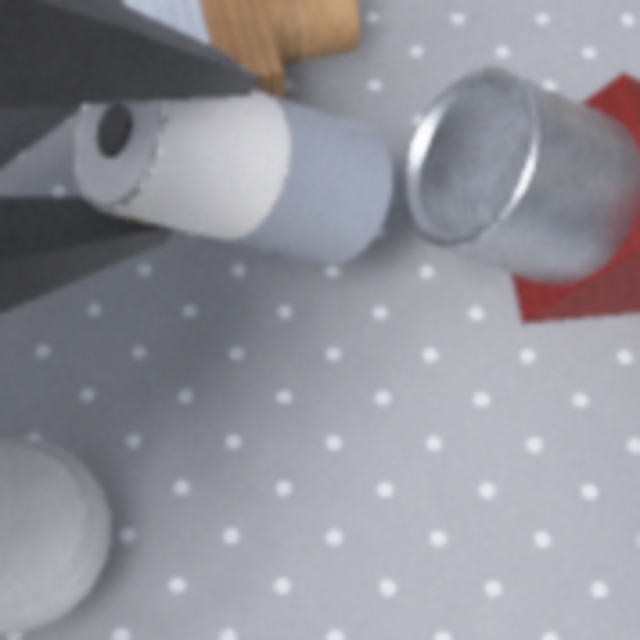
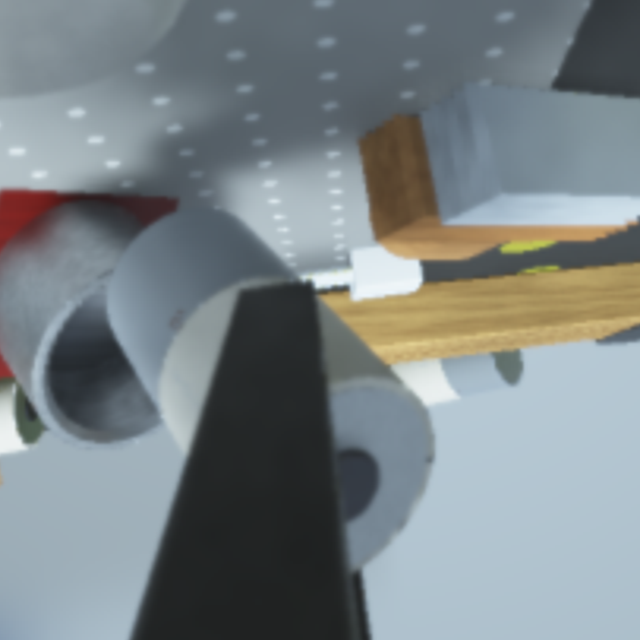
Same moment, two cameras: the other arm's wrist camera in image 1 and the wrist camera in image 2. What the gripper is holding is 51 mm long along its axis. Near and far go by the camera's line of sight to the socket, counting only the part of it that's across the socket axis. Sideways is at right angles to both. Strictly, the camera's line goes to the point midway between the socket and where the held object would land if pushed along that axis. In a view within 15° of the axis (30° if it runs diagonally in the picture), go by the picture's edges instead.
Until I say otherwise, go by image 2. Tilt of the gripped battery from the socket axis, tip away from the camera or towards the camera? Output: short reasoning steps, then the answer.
Tip at [188, 285]
50 mm back along its center line: [341, 483]
If it were straight, that would be at [379, 470]
The difference has a component of 18.1 px towards the camera
At about 5.9 px/mm, that's 18.1 / 5.9 = 3.1 mm
Its back end leans asin(3.1 / 50) = 4° that way, so its tip points away from the camera
So: away
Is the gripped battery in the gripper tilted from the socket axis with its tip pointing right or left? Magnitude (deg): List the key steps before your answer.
Tip at [188, 285]
50 mm back along its center line: [341, 483]
If it were straight, that would be at [379, 470]
The difference has a component of 38.0 px left
At about 9.16 px/mm, that's 38.0 / 9.16 = 4.1 mm
Its back end leans asin(4.1 / 50) = 5° that way, so its tip points right
So: right, 5°
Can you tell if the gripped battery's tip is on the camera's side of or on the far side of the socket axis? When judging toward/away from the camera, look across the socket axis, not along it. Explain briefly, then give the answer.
Image 2: tip at [188, 285], socket at [132, 356]
Image 1: tip at [343, 194], socket at [465, 157]
Let g be the gap along the axis, d the offset away from image 2's camera, and s the offset to the right in image 2
s ≈ 13.6 mm
In image 2 it looks -2.2 mm out along the axis: 0.62 g + 0.78 d - 0.05 s = -2.2
In image 1 it looks 14.5 mm across the axis (down is positive): -0.99 d + 0.13 s = 14.5
Solving: g = 13.7 mm, d = -12.9 mm
So: camera's side
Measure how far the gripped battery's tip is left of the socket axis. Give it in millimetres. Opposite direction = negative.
-13.6
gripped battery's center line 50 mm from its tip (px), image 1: [117, 131]
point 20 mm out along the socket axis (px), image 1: [382, 123]
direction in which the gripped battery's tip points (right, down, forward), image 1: [0.76, 0.15, 0.63]
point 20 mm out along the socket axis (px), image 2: [184, 419]
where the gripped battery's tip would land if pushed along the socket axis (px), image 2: [151, 250]
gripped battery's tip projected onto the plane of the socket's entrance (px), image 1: [398, 214]
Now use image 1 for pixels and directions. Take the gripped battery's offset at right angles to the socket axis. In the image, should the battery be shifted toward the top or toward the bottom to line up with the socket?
Toward the top
